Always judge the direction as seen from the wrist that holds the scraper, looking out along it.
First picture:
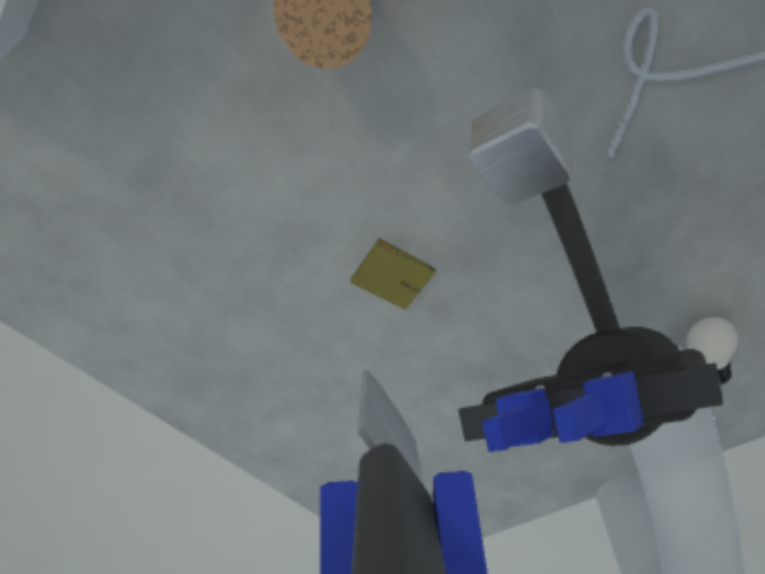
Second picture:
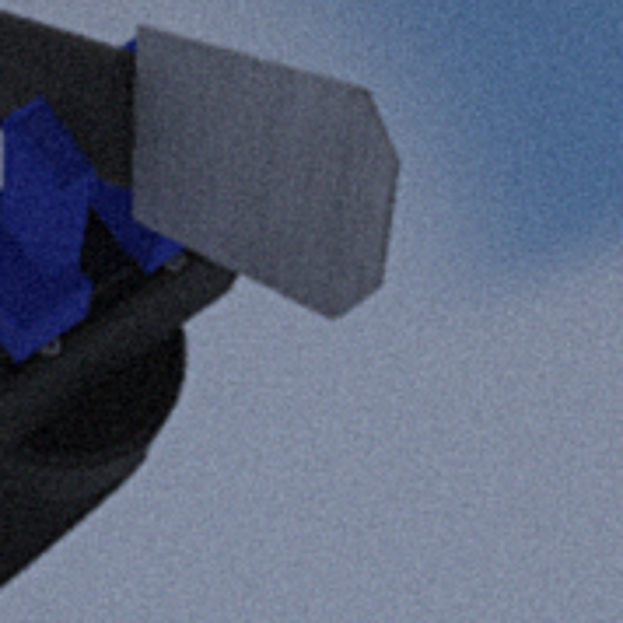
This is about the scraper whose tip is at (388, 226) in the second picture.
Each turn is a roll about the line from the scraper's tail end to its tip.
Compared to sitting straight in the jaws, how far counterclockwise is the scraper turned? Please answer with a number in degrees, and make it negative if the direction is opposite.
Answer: 29
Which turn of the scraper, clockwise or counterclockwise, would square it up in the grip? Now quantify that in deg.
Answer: 29° clockwise
